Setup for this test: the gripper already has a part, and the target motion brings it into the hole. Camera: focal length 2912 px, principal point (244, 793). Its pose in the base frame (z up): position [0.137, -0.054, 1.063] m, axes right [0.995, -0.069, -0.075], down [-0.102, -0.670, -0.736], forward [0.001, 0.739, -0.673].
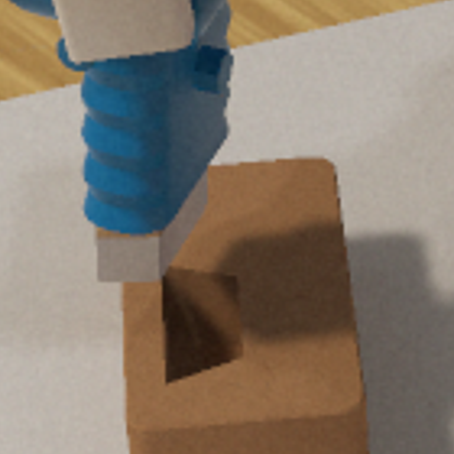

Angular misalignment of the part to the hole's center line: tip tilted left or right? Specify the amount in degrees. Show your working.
Tip at (157, 239)
30 mm back along its center line: (157, 86)
If it were straight, that would be at (140, 80)
The difference has a component of 16.4 px right
At about 6.16 px/mm, that's 16.4 / 6.16 = 2.7 mm
Its top leans asin(2.7 / 30) = 5° that way, so its tip points left
So: Left, 5 degrees
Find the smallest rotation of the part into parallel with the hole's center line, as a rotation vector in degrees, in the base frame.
[-5, -5, 0]
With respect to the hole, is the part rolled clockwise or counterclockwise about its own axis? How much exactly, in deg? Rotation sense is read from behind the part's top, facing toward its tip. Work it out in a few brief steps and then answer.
Across its tip, its midline runs from (133, 233) to (182, 245)
Matched to the hole, that would run from (131, 239) to (184, 239)
So it's rolled about 23° clockwise
So: Clockwise, 23 degrees
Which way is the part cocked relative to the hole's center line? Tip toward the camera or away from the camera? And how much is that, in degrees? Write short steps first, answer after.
If it were straight, the part would be seen about 59° from end-on
It's seen about 54° from end-on
Its top leans 59 - 54 = 5° toward the camera, so its tip points away from the camera
So: Away, 5 degrees
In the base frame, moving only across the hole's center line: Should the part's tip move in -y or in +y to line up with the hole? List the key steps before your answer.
Move right ≈ 6.0 mm, along [1.00, 0.00, 0.00]
Move away from the camera ≈ -7.6 mm, along [0.00, 1.00, 0.00]
y: 6.0 × 0.0 + -7.6 × 1.0 = -7.6 mm
So: -y
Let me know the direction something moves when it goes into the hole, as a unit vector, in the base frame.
[0.00, 0.00, -1.00]
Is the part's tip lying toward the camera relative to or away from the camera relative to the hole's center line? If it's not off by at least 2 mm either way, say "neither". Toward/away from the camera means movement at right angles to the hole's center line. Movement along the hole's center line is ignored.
Away
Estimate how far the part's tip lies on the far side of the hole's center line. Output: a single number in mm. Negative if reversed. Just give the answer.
7.6
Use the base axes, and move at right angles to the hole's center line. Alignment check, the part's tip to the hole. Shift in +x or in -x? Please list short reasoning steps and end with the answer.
Move right ≈ 6.0 mm, along [1.00, 0.00, 0.00]
Move away from the camera ≈ -7.6 mm, along [0.00, 1.00, 0.00]
x: 6.0 × 1.0 + -7.6 × 0.0 = 6.0 mm
So: +x
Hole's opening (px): (201, 319)
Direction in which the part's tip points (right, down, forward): [-0.02, 0.69, 0.73]
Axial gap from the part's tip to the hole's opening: 11.9 mm
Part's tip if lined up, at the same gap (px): (195, 259)
